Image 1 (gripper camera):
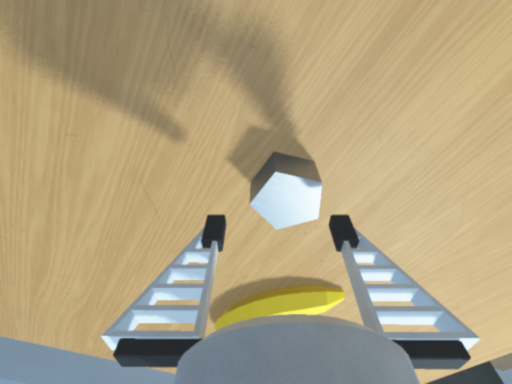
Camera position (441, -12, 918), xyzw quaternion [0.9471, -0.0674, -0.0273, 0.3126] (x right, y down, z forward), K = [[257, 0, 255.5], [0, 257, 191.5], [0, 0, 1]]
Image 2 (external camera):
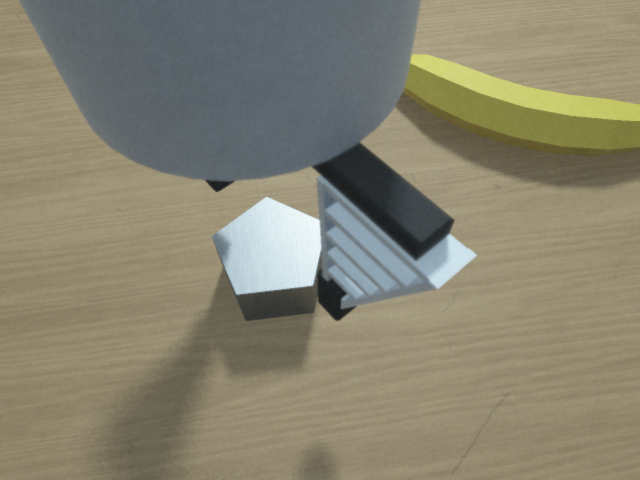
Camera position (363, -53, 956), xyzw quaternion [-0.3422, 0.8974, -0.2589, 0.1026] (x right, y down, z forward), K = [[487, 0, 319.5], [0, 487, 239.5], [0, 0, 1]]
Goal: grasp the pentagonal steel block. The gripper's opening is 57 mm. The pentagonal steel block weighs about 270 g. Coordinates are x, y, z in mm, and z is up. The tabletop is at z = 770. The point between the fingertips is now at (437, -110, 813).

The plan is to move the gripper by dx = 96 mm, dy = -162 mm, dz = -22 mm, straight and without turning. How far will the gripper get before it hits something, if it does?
All the way
